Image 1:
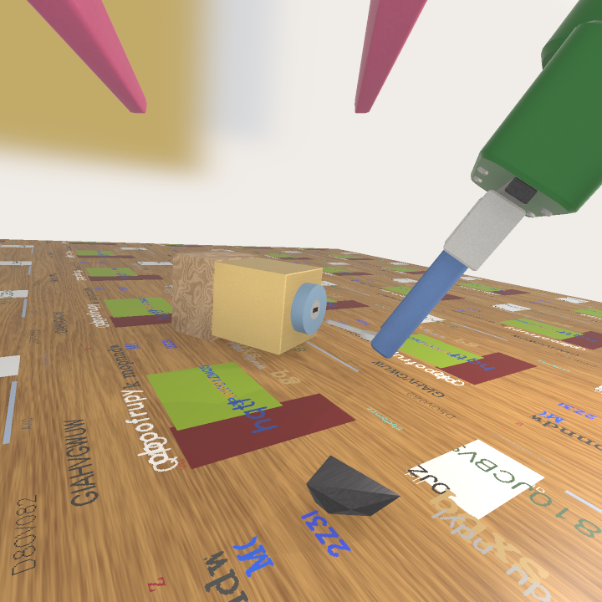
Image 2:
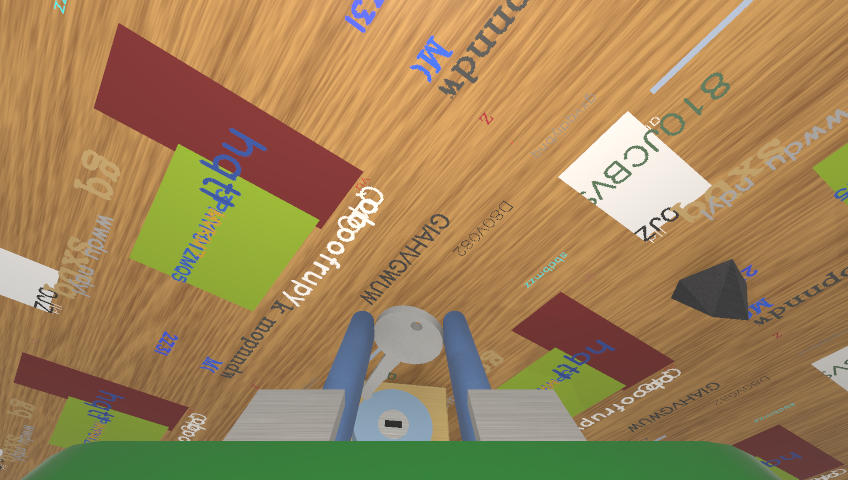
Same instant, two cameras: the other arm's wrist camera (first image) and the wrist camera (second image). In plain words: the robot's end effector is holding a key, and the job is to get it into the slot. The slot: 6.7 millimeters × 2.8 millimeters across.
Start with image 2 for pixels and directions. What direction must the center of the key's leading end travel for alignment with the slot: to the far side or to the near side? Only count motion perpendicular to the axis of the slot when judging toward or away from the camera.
near side
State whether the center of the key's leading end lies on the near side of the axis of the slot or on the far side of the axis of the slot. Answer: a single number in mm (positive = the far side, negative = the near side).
7
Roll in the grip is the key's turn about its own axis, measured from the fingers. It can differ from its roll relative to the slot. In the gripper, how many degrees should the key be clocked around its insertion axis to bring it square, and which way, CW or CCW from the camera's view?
13° CCW
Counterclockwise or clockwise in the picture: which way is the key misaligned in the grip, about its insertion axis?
clockwise
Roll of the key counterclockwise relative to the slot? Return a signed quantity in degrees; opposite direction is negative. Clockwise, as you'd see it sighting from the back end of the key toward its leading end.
-13
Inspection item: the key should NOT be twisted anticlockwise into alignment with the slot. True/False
False
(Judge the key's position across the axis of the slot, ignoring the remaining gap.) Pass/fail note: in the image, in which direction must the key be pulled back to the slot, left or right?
Right
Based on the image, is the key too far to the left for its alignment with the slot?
Yes
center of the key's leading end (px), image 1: (326, 320)
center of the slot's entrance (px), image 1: (315, 309)
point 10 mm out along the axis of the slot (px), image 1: (330, 313)
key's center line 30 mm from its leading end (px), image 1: (365, 333)
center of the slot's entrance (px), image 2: (393, 424)
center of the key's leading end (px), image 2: (365, 397)
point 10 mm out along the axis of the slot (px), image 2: (396, 409)
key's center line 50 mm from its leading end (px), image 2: (418, 321)
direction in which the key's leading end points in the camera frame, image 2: [-0.42, 0.70, 0.58]
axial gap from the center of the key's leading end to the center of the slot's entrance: 3 mm
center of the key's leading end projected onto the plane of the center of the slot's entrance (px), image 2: (364, 401)
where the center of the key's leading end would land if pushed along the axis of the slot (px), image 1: (322, 319)
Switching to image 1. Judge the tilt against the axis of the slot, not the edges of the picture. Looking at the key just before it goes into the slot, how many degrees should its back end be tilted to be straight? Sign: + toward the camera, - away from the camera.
-16°
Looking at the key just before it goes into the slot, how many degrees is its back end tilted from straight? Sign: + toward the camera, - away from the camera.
+16°
